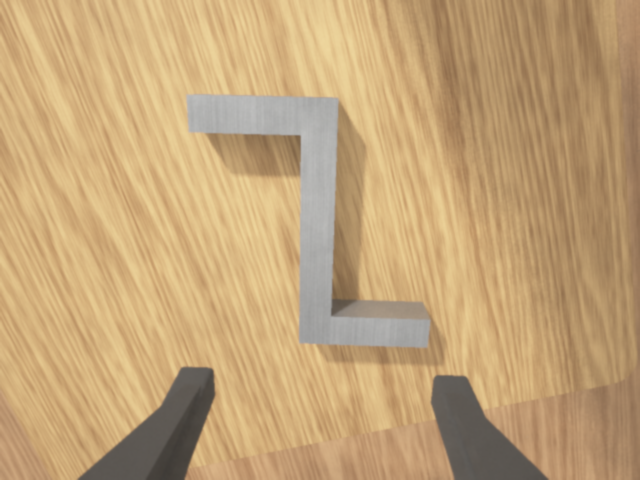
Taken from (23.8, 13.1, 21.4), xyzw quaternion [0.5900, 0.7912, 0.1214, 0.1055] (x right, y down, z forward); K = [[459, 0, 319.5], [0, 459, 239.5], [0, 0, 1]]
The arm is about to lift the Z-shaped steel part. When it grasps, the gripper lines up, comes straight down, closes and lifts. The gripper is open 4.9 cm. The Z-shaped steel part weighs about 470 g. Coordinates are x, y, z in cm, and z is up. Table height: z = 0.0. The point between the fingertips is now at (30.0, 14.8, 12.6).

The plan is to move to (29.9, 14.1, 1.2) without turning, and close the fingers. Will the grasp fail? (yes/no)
no

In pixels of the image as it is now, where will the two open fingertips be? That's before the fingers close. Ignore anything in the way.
(261, 225) and (367, 228)

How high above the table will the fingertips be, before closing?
1.2 cm
